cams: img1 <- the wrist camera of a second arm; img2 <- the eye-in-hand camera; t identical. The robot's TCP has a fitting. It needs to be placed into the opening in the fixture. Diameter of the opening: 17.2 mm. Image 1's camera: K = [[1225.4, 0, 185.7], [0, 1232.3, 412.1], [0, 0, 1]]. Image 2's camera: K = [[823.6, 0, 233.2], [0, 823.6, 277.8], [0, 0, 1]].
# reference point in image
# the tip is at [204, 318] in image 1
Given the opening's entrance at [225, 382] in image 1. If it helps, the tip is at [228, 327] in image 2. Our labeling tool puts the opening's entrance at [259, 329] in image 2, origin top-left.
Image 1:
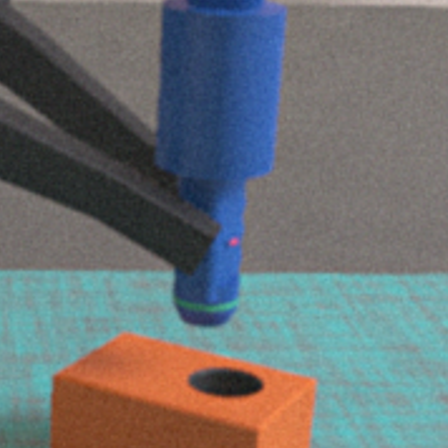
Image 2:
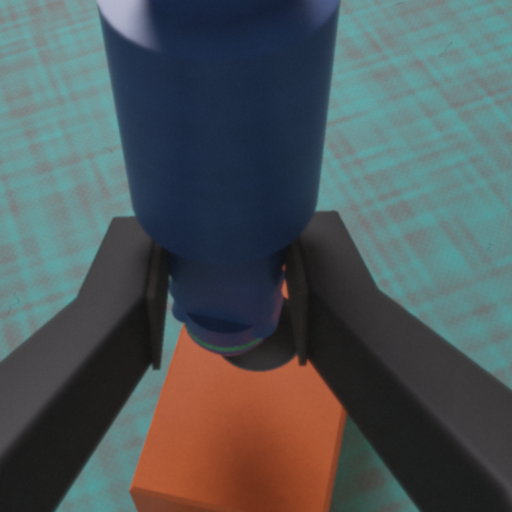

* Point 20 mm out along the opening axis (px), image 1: [232, 303]
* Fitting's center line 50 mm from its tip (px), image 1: [217, 108]
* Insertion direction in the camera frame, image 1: [-0.06, 0.91, 0.42]
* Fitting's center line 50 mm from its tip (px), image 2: [222, 126]
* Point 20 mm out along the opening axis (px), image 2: [256, 271]
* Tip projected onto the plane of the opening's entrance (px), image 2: [232, 363]
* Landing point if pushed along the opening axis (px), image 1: [200, 369]
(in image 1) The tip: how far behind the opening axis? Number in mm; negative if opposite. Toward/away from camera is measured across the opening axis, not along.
6.6
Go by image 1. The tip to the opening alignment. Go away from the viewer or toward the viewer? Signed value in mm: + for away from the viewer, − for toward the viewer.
-6.6
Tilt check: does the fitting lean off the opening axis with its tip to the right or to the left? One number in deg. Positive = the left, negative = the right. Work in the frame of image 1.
0
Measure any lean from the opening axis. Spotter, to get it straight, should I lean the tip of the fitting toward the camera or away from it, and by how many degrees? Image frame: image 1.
Toward the camera, 2°
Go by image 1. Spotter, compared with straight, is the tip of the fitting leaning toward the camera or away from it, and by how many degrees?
Away from the camera, 2°
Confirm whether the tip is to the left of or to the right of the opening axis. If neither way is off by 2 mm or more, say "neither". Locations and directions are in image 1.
Left
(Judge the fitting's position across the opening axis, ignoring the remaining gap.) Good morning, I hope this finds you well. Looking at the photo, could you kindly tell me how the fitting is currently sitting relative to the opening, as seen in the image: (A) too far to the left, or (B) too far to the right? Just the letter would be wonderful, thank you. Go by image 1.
A
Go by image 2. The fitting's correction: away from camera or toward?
Away from the camera.
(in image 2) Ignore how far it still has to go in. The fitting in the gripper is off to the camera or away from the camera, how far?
To the camera, 7.1 mm.
